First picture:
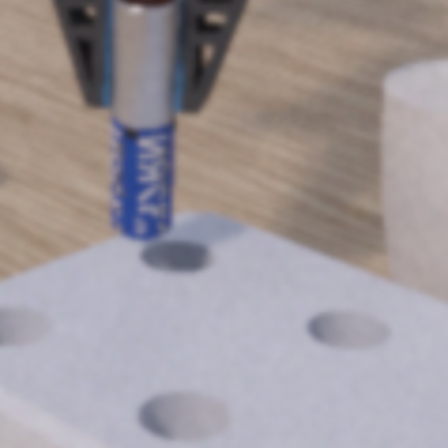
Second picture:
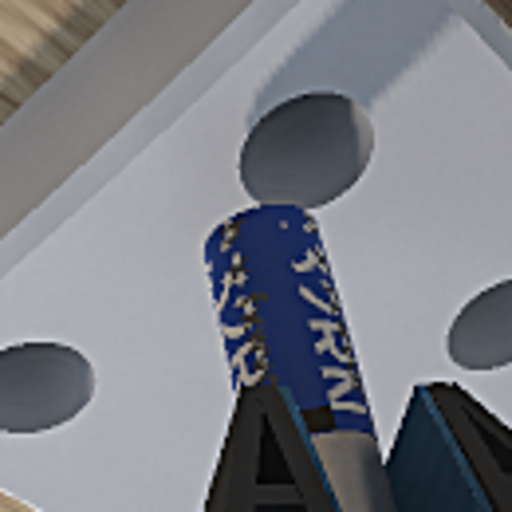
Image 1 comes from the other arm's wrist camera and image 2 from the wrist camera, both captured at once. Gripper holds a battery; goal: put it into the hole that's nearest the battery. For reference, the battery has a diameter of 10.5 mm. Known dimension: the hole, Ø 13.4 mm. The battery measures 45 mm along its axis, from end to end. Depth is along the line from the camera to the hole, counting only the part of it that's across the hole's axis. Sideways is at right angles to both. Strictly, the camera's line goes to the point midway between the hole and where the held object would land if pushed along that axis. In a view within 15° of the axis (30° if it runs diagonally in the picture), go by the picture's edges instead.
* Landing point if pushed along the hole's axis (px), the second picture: (239, 188)
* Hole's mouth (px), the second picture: (307, 154)
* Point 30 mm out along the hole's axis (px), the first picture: (184, 90)
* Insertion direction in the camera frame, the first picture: [-0.05, 0.97, 0.24]
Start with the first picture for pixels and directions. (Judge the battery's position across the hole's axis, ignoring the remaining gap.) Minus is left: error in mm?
-6.4 mm
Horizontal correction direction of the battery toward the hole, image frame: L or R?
R
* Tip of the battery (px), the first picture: (141, 223)
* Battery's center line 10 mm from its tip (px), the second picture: (284, 333)
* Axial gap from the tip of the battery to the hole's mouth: 7.3 mm
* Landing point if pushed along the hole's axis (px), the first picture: (140, 263)
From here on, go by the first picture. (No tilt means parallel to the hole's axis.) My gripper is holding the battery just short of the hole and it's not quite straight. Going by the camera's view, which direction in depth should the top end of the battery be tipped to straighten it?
Away from the camera
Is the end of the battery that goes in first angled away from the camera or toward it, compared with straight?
away
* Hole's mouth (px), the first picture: (178, 256)
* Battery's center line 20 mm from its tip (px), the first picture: (143, 123)
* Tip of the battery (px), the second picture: (259, 238)
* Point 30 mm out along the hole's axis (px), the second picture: (417, 386)
